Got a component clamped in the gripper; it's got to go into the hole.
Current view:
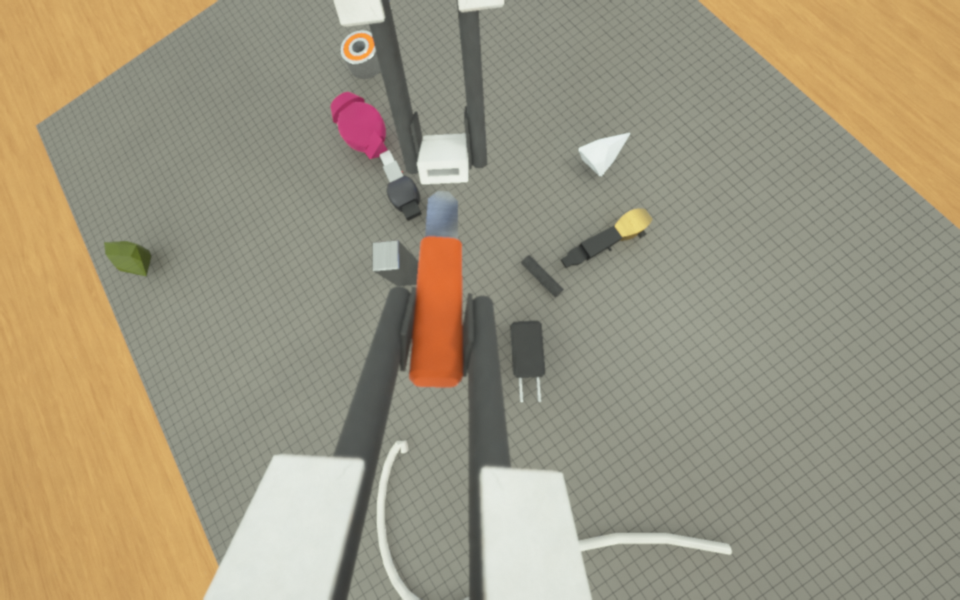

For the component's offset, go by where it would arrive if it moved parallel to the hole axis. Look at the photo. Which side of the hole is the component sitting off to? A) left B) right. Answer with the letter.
B

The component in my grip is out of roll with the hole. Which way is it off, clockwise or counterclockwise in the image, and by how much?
Clockwise, by 10°.

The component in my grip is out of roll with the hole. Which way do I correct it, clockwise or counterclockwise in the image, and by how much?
Counterclockwise, by 10°.

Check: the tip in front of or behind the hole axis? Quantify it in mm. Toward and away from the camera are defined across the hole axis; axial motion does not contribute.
6 mm behind

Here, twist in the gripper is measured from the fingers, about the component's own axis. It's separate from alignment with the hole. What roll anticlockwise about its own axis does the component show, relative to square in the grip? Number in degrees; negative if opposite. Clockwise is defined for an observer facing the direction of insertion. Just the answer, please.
1

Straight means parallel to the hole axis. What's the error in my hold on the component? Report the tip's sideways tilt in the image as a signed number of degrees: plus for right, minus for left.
-2°

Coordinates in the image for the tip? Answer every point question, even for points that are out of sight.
(443, 192)

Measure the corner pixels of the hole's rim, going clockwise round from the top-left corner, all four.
(426, 169), (459, 167), (459, 175), (427, 176)

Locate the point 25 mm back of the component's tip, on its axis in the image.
(442, 223)

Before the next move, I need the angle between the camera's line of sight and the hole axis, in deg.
30

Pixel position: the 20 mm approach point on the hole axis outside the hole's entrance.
(441, 192)

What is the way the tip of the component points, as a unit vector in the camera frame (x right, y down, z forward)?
[-0.02, -0.83, 0.56]

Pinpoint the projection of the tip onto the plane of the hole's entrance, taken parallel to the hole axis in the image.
(444, 182)

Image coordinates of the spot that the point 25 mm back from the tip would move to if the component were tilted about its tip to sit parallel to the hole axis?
(440, 219)
